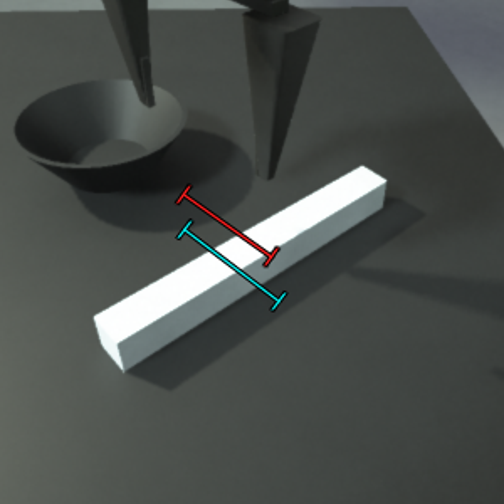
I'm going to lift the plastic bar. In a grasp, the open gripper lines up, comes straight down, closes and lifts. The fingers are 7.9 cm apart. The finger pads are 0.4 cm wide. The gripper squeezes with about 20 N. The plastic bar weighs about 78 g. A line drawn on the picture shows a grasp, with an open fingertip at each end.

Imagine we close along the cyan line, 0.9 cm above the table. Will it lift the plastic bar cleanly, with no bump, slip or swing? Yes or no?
Yes
